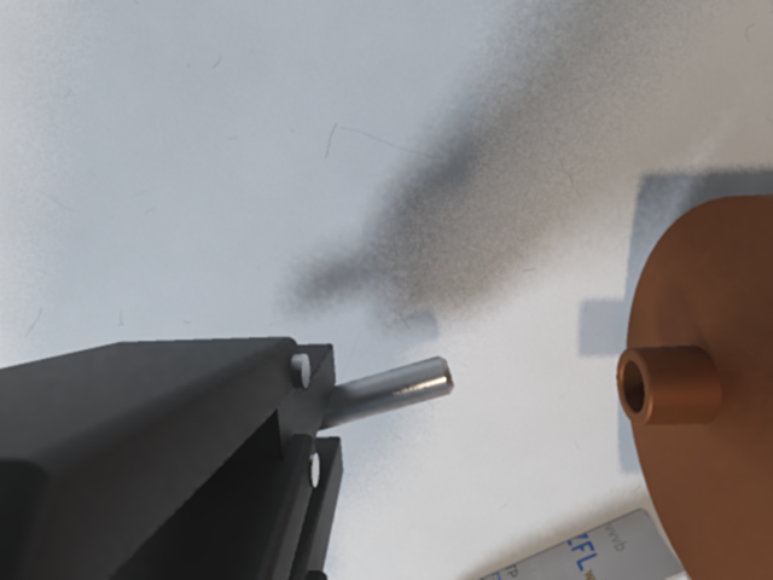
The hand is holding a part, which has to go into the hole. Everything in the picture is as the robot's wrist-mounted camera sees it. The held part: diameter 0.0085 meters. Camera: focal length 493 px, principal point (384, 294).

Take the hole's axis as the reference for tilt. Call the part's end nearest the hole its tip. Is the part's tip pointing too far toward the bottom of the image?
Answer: No
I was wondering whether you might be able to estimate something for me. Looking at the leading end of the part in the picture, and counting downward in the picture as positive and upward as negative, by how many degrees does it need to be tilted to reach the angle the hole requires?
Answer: +14°
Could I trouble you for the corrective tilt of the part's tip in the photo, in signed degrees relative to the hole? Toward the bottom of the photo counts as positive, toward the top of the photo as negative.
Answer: +14°
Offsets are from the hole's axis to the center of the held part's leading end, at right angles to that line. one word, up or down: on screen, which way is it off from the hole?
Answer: up
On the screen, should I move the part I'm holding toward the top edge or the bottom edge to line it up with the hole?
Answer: bottom
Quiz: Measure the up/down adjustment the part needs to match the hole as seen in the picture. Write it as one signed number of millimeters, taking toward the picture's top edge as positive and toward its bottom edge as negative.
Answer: -3.9 mm
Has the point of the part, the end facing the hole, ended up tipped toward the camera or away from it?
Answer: Toward the camera
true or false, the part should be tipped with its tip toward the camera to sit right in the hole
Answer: false
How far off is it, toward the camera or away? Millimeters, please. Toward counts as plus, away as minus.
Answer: -1.6 mm
